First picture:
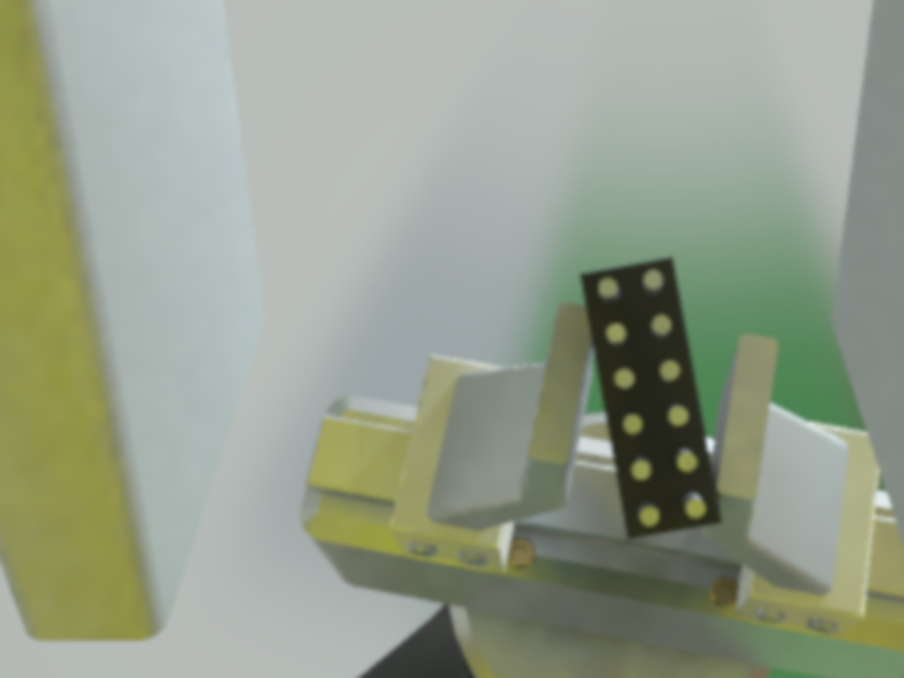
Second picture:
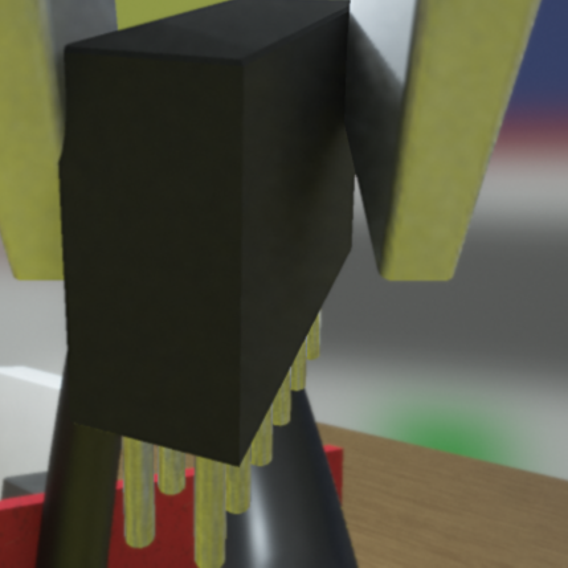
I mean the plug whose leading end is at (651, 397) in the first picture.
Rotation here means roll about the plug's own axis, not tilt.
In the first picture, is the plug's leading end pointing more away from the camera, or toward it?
Toward
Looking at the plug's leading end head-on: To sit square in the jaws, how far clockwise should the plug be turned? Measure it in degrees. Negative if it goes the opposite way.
20.3
